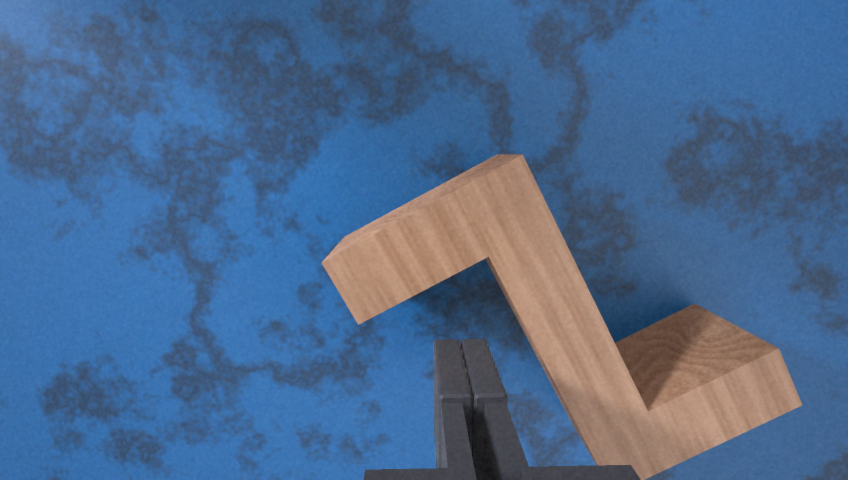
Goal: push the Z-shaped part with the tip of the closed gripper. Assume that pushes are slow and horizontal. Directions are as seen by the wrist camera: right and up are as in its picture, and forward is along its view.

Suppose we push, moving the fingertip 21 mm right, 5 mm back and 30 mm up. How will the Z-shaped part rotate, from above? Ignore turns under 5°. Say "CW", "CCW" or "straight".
CW

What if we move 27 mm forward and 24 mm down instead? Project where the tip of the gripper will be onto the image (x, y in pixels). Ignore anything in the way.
[452, 438]

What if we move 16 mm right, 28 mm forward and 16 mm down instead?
[504, 412]

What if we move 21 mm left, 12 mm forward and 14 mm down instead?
[380, 425]
